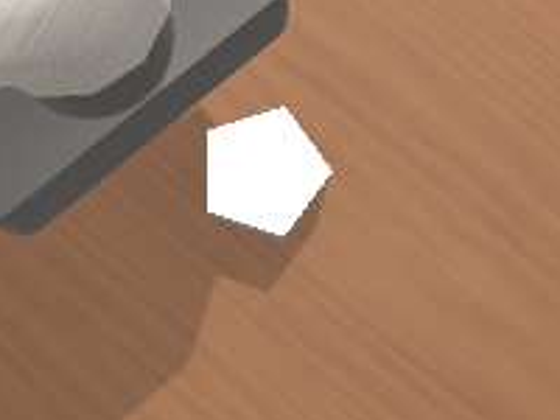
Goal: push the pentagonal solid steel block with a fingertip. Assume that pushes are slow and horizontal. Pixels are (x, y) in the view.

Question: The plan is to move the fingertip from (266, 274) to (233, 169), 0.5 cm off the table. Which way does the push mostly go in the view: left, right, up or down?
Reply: up

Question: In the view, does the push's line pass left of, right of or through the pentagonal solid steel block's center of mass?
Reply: Left of it

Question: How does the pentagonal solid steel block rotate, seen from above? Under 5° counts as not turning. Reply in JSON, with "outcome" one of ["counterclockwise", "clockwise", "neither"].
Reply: {"outcome": "clockwise"}
